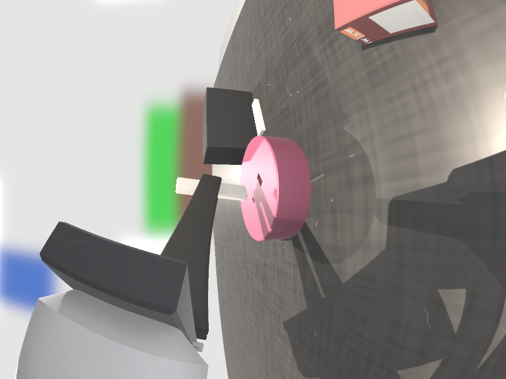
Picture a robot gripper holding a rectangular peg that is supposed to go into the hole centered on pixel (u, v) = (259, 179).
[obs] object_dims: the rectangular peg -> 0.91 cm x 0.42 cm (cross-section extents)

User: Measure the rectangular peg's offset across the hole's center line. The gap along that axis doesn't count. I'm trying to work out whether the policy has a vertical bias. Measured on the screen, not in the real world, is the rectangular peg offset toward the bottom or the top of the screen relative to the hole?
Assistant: Bottom
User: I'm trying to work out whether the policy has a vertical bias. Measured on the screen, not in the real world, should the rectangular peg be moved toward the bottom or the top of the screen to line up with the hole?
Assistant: Top
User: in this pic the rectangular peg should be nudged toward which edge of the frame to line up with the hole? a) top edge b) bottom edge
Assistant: a
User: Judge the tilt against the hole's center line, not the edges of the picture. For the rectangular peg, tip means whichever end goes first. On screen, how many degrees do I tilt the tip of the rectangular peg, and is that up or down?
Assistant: 7.1°, up
